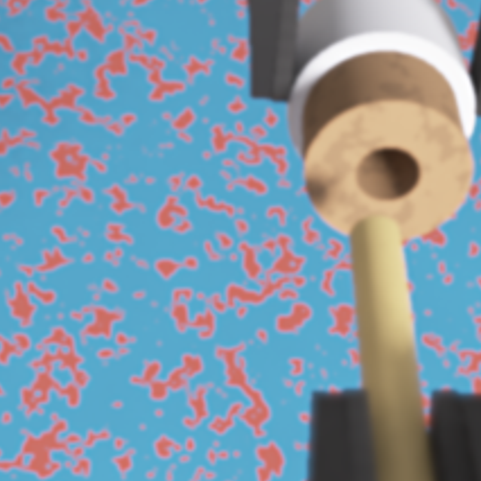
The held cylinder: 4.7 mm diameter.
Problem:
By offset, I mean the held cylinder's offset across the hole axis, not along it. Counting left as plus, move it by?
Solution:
-2 mm
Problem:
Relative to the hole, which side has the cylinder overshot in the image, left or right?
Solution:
Left
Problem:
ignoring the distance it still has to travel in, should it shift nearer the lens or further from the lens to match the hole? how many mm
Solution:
further from the lens, 2 mm
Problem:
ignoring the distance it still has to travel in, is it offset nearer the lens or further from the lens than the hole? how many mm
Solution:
nearer the lens, 2 mm
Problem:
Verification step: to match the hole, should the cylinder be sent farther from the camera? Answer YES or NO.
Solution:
YES
